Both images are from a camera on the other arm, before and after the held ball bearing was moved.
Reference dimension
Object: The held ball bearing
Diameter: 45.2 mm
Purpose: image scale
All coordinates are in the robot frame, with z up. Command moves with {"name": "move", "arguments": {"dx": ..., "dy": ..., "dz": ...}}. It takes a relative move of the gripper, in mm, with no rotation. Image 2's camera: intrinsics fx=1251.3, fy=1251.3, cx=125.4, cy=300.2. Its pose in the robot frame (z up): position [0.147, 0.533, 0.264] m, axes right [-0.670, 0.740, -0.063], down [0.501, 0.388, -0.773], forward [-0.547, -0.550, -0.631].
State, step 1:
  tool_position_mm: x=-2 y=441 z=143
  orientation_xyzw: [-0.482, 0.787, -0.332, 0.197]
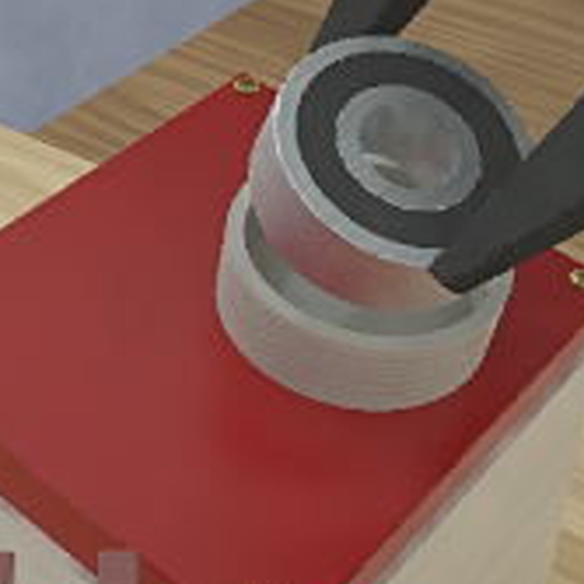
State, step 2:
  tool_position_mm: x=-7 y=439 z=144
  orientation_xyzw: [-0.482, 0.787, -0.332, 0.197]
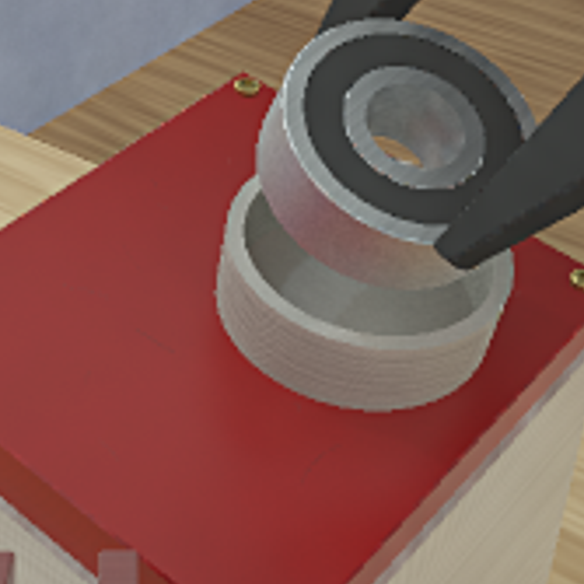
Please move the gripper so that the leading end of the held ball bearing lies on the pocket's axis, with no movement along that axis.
{"name": "move", "arguments": {"dx": 2, "dy": 2, "dz": 0}}
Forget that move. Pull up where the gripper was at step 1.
x=-2 y=441 z=143
